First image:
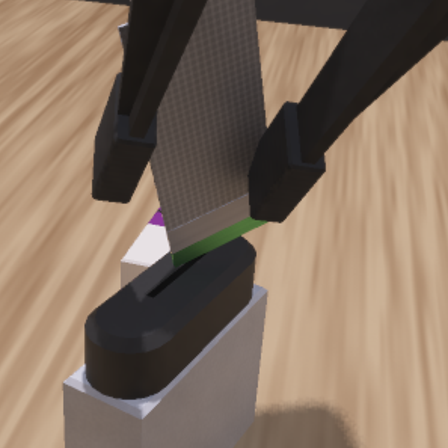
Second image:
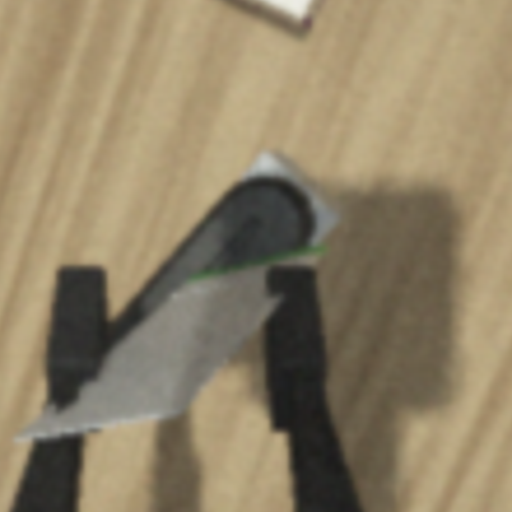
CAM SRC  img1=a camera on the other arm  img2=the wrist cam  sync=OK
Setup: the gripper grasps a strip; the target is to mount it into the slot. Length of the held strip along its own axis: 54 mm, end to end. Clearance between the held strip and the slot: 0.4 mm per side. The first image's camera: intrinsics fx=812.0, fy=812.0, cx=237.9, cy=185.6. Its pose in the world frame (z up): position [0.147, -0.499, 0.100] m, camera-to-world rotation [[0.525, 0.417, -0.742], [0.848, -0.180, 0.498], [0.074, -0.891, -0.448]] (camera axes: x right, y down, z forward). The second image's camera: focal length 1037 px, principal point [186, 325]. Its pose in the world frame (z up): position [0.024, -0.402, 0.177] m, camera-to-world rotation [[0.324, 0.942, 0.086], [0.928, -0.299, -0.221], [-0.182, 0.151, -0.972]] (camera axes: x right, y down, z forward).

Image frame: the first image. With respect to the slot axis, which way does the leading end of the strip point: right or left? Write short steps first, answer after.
Leading end at [225, 241]
30 mm back along its center line: [206, 124]
If it were straight, that would be at [236, 98]
The difference has a component of 28.7 px left
At about 5.7 px/mm, that's 28.7 / 5.7 = 5.0 mm
Its tail end leans asin(5.0 / 30) = 10° that way, so its leading end points right
So: Right

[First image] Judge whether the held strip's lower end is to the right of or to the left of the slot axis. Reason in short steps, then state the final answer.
Leading end at [225, 241], slot at [184, 266]
Gap along the axis ≈ 3.5 mm
Pushed straight in, it lands at [224, 256]
Its miss has a component of 39.6 px right
Scale that way ≈ 5.1 px/mm
Offset = 39.6 / 5.1 = 7.8 mm
So: Right

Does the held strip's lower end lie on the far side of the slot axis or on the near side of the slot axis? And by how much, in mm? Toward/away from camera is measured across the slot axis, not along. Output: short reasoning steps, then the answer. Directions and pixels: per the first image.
Leading end at [225, 241], slot at [184, 266]
Gap along the axis ≈ 3.5 mm
Pushed straight in, it lands at [224, 256]
Its miss has a component of 12.3 px to the far side
Scale that way ≈ 2.72 px/mm
Offset = 12.3 / 2.72 = 4.5 mm
So: Far side, 4.5 mm

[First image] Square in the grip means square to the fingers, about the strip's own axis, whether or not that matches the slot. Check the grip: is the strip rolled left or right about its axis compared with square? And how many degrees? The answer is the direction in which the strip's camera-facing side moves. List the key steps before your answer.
Across its leading end, its midline runs from [175, 266] to [273, 217]
Square in the fingers, that would run from [170, 251] to [281, 232]
So it's rolled about 22° right
So: Right, 22 degrees

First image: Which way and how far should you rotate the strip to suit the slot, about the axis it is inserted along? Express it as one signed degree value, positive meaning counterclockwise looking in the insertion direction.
+32°

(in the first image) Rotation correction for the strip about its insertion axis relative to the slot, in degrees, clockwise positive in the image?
-32

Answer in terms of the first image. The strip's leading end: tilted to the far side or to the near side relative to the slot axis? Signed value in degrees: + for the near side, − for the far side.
-18

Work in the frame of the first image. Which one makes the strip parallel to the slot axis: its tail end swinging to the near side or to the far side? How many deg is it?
Far side, 18 degrees
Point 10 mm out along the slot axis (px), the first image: [186, 221]
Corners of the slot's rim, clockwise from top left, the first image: [145, 293], [211, 240], [218, 242], [153, 296]
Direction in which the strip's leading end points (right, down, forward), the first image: [0.10, 0.71, 0.69]
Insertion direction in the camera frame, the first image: [-0.07, 0.89, 0.45]
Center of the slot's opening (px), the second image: [208, 275]
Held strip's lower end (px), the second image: [259, 261]
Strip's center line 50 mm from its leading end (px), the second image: [111, 409]
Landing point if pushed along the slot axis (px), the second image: [261, 259]

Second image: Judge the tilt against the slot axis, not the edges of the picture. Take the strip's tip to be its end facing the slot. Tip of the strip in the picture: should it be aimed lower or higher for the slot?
lower
